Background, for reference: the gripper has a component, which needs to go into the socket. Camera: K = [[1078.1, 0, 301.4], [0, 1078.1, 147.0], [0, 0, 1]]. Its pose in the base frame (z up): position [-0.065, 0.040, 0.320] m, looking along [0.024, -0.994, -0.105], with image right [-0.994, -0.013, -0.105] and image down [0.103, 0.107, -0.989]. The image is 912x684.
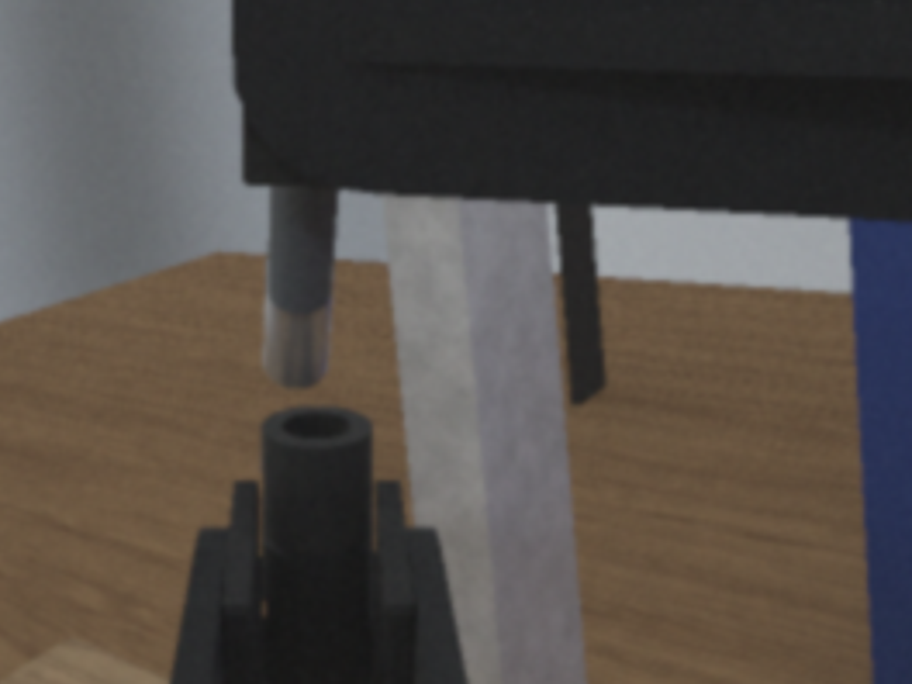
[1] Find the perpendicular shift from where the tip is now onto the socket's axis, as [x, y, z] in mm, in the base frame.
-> [-2.0, -0.2, -0.2]
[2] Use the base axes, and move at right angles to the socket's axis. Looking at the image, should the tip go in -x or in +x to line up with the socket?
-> -x
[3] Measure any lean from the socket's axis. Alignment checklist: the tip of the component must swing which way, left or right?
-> right
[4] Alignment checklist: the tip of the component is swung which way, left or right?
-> left
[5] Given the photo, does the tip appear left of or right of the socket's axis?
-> Left
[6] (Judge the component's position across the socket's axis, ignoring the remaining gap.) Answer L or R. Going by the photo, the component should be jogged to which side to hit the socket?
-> R
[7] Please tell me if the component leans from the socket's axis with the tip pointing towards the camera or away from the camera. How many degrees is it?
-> Away, 14.1°
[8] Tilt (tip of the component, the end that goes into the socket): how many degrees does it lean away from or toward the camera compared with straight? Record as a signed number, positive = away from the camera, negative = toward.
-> 14.1°
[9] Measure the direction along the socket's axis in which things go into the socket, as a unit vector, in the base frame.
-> [0.10, -0.02, -1.00]
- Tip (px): [295, 373]
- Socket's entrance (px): [316, 425]
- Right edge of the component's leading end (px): [322, 374]
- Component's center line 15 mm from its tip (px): [302, 227]
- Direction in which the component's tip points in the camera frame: [-0.05, 0.93, 0.36]
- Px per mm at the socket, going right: 10.7
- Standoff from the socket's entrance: 5.1 mm
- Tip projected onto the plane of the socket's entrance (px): [295, 426]
